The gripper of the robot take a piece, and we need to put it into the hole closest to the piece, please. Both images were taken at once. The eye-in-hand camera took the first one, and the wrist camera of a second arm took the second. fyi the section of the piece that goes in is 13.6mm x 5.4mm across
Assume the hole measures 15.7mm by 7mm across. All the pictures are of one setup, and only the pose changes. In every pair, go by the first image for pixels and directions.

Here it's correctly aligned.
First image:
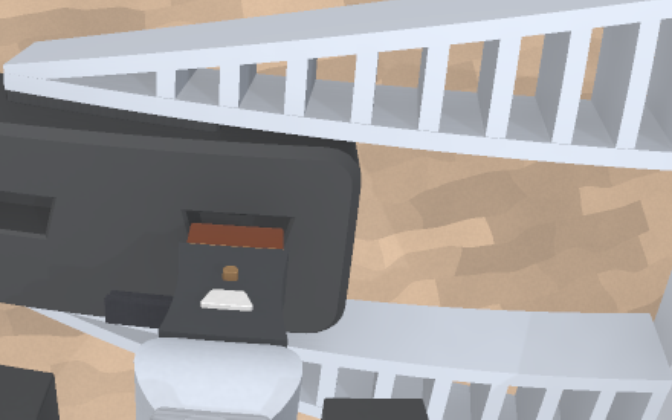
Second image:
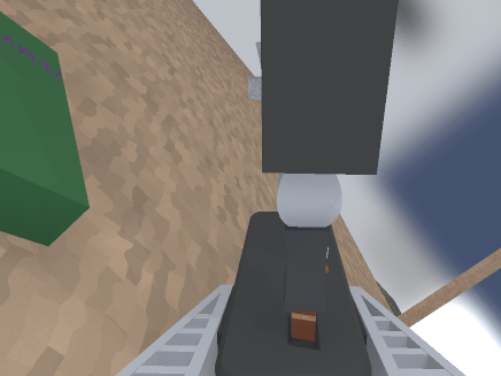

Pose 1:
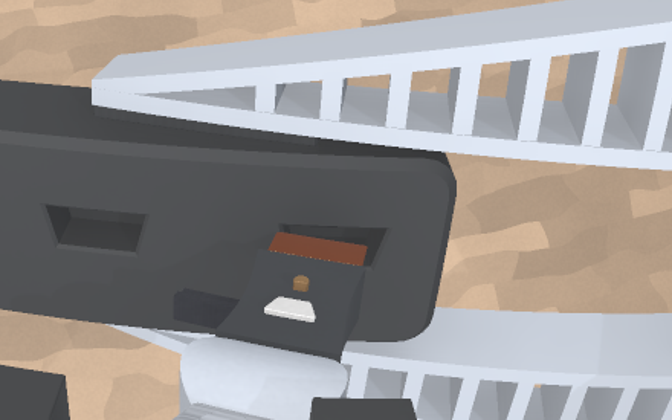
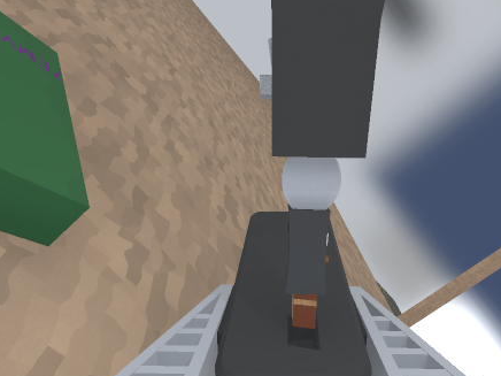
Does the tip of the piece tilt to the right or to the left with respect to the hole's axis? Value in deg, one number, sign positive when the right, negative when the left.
12
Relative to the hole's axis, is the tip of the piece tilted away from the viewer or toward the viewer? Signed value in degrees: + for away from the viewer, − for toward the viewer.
3
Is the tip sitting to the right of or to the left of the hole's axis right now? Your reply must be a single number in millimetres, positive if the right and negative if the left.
-2
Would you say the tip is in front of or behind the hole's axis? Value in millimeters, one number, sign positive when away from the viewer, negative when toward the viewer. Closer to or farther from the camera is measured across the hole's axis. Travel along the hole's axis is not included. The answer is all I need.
0
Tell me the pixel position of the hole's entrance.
(333, 248)

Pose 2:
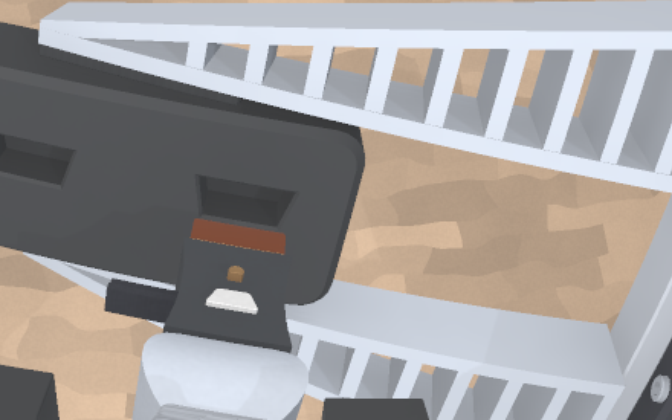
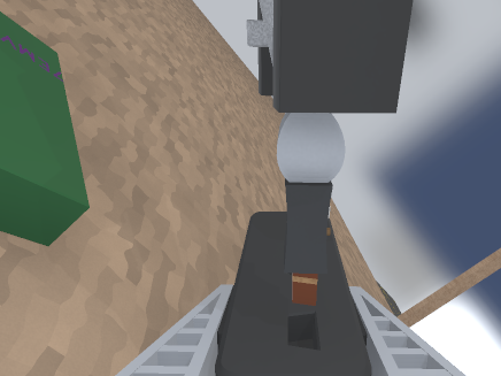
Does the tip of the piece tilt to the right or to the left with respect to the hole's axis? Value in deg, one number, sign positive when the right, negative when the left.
0
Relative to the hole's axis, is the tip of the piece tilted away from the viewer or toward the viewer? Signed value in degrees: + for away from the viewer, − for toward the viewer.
0
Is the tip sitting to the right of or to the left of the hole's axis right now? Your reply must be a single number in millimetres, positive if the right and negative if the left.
0
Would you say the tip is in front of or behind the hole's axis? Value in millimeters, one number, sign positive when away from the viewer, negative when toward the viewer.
0
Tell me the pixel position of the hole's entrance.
(243, 204)

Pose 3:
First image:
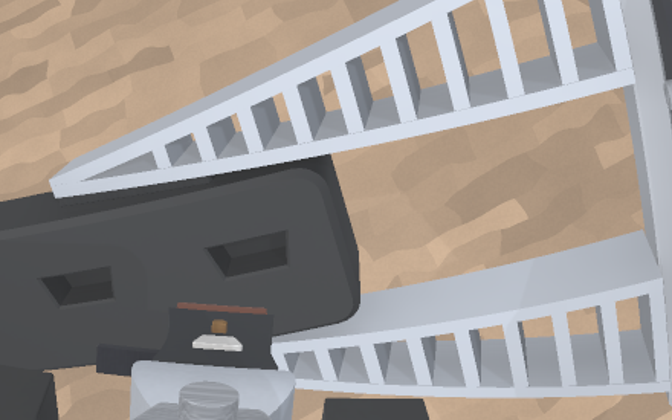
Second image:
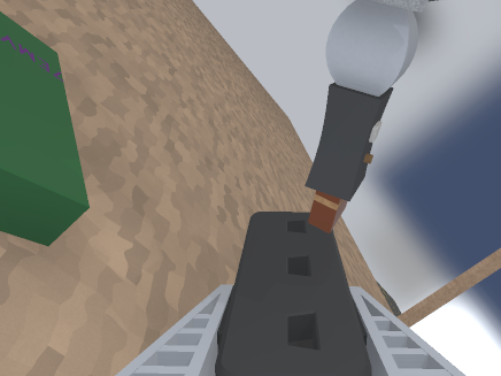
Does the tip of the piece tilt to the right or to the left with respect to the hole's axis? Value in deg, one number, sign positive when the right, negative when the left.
-3
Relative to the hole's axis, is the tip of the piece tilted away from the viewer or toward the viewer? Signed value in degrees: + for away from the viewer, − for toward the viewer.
14
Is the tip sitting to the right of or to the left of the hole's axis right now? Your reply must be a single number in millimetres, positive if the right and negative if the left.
-2
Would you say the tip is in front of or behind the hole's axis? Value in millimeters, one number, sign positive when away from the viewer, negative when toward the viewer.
-4
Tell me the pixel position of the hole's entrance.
(250, 257)
